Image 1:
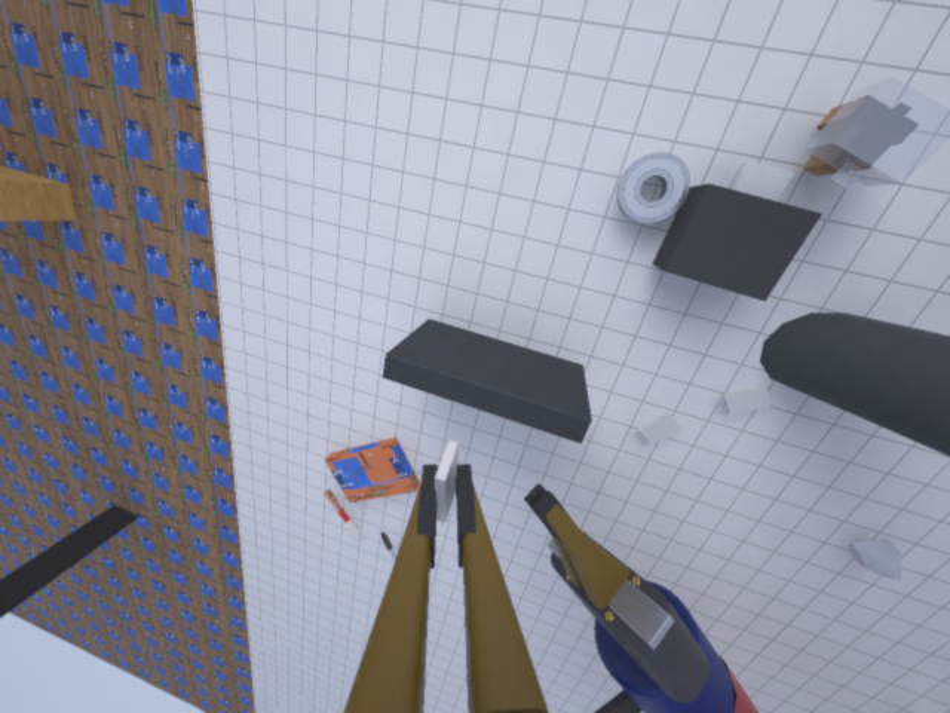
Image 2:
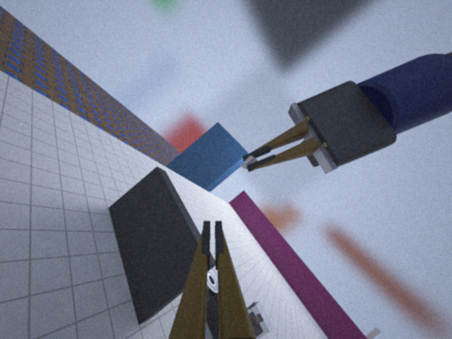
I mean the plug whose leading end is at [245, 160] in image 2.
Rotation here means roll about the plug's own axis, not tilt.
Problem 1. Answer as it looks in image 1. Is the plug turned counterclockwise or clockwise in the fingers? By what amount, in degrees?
16.9° clockwise

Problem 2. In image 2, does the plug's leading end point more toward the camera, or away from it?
toward

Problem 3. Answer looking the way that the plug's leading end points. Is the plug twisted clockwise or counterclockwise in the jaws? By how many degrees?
16.9° clockwise

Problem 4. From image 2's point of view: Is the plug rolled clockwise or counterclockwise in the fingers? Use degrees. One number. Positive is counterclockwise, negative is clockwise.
16.9

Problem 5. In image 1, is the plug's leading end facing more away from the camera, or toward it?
away

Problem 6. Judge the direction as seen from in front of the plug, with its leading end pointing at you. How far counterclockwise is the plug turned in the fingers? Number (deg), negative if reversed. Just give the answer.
16.9
